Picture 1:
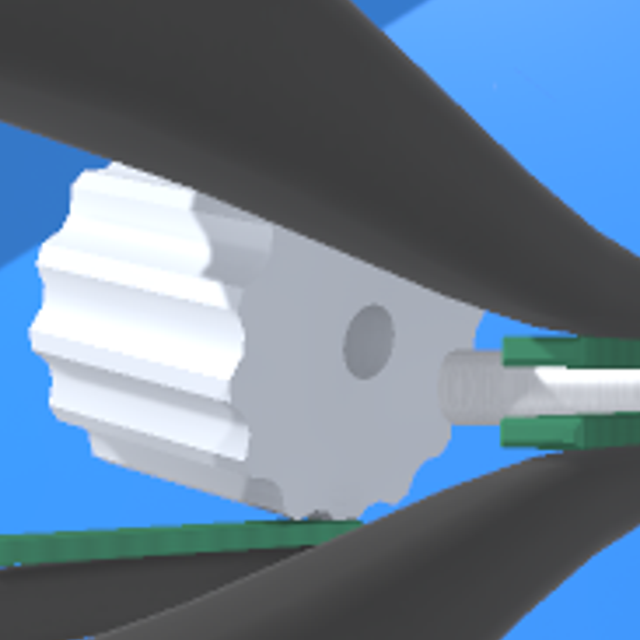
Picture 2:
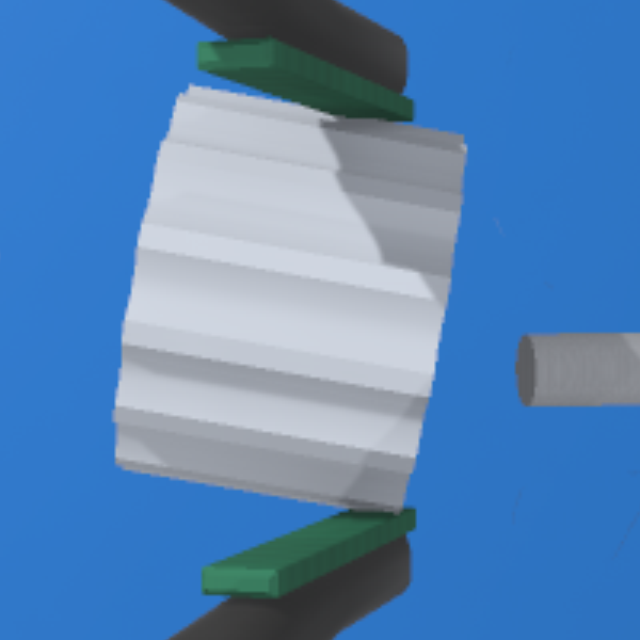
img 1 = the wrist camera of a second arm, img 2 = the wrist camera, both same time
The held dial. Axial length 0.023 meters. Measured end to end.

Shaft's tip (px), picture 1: (455, 387)

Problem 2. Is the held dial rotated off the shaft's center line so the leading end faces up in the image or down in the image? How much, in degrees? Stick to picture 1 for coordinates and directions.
10 deg down

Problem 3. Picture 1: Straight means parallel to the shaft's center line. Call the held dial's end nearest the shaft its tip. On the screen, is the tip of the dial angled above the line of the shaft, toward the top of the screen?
No
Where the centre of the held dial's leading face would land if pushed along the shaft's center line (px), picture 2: (525, 325)
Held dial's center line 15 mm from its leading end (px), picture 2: (251, 294)
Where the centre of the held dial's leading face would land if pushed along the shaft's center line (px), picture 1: (456, 342)
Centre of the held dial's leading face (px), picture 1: (369, 342)

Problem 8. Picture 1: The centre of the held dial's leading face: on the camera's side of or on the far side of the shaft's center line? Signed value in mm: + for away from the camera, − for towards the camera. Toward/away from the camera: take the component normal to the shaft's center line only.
0.1
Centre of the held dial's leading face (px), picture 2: (428, 326)
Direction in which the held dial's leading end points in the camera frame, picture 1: [0.86, 0.18, -0.47]
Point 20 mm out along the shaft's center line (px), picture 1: (251, 385)
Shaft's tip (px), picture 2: (525, 370)
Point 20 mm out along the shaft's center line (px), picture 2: (289, 374)

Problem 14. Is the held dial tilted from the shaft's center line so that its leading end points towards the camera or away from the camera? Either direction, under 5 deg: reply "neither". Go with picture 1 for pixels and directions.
Towards

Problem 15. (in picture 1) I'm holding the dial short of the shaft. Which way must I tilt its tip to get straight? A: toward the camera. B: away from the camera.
B
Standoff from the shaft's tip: 8.3 mm
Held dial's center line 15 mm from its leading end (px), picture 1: (240, 312)
